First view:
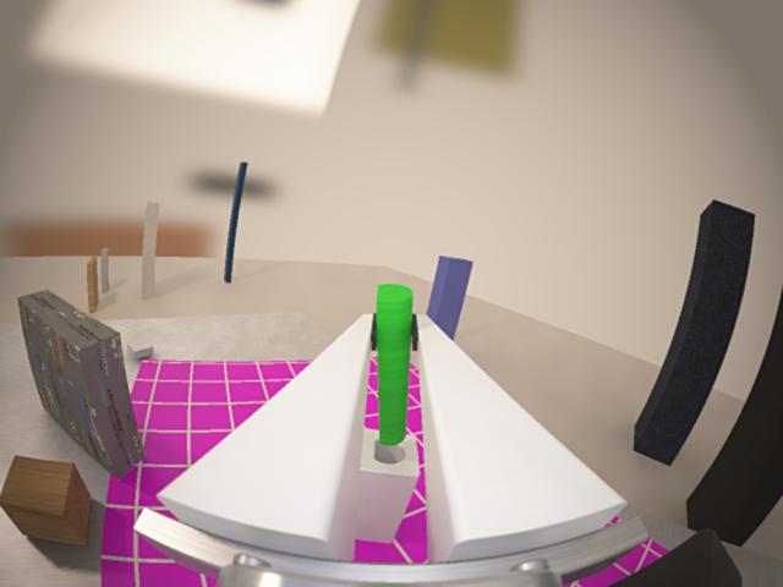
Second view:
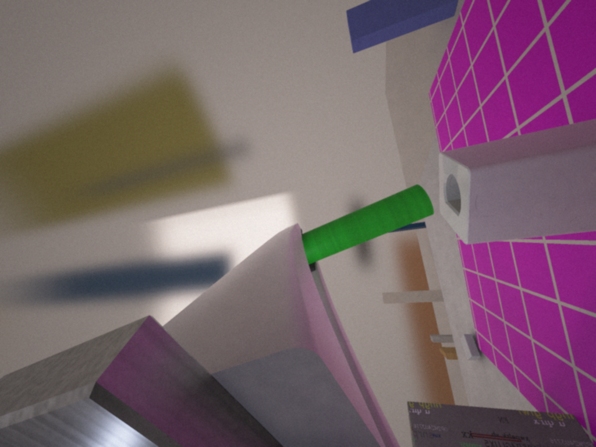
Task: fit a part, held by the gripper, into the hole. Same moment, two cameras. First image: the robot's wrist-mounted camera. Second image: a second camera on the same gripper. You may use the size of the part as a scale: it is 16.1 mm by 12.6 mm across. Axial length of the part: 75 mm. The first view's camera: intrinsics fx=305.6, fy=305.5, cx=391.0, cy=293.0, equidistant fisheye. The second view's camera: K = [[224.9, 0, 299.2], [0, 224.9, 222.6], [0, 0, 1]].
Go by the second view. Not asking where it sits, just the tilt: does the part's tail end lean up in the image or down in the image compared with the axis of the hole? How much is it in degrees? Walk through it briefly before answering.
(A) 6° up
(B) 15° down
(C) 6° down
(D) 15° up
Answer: Leading end at (423, 200)
50 mm back along its center line: (322, 242)
If it were straight, that would be at (317, 217)
The difference has a component of 24.7 px down in the image
At about 1.96 px/mm, that's 24.7 / 1.96 = 12.6 mm
Its tail end leans asin(12.6 / 50) = 15° that way, so its leading end points up in the image
Answer: B
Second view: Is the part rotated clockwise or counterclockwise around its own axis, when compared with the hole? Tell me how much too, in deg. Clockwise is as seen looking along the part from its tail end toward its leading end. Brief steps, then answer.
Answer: Across its leading end, its midline runs from (420, 188) to (426, 212)
Matched to the hole, that would run from (420, 188) to (426, 212)
So it's rolled about 0°
Answer: 0°
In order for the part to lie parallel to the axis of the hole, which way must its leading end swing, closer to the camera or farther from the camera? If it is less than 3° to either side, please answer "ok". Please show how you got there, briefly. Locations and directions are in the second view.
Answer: If it were straight, the part would be seen about 78° from end-on
It's seen about 73° from end-on
Its tail end leans 78 - 73 = 5° closer to the camera, so its leading end points farther from the camera
Answer: closer
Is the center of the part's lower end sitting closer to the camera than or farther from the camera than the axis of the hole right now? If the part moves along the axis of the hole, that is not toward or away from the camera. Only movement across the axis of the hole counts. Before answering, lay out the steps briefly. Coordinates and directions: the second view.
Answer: The second view: leading end at (423, 200), hole at (451, 195)
The first view: leading end at (389, 433), hole at (386, 450)
Let g be the gap along the axis, d the offset away from the second view's camera, and s the offset downward in the second view
s ≈ 0.2 mm
In the second view it looks 10.6 mm out along the axis: 0.96 g + 0.29 d = 10.6
In the first view it looks -0.9 mm across the axis (right is positive): -0.55 d - 0.83 s = -0.9
Solving: g = 10.6 mm, d = 1.3 mm
Answer: farther
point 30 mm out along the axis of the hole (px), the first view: (399, 403)
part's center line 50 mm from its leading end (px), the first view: (390, 350)
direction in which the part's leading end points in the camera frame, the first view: [-0.01, 0.91, 0.41]
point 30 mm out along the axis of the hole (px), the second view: (379, 207)
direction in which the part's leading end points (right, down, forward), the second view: [0.90, -0.40, -0.19]
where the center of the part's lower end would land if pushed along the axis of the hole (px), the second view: (450, 196)
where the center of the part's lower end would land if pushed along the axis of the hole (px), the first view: (385, 448)
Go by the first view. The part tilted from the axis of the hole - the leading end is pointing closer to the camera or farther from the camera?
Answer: farther
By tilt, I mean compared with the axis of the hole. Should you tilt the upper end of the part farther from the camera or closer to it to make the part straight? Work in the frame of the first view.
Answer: farther
